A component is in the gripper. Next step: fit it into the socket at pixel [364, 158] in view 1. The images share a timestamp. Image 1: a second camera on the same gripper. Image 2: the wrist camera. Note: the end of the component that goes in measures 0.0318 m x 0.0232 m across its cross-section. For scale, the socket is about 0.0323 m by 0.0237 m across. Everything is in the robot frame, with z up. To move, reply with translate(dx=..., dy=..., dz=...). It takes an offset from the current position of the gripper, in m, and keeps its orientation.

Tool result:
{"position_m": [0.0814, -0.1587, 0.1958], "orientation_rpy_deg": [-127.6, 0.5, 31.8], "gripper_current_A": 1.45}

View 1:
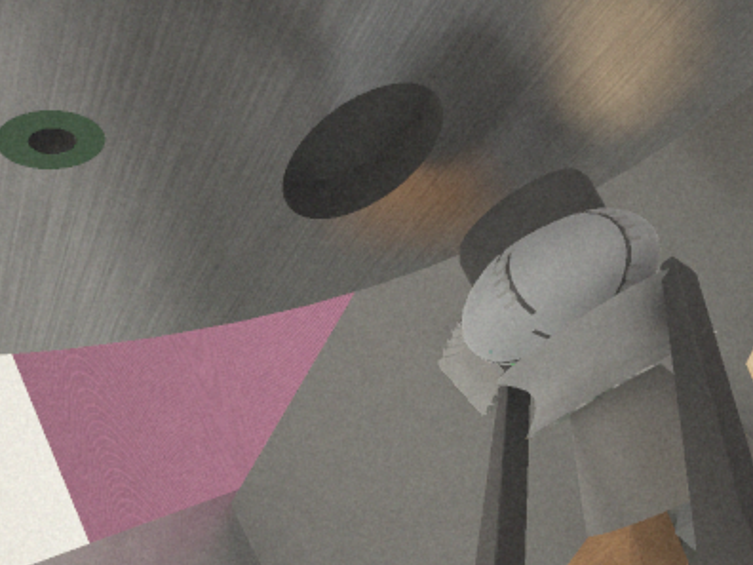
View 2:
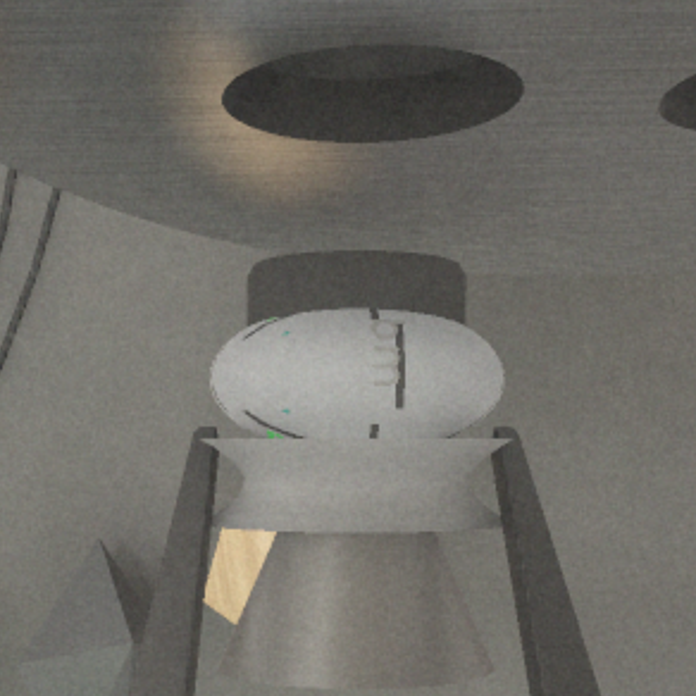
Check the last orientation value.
[-127.6, 0.5, 31.8]
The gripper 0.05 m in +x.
translate(dx=0.0500, dy=0.0000, dz=0.0000)
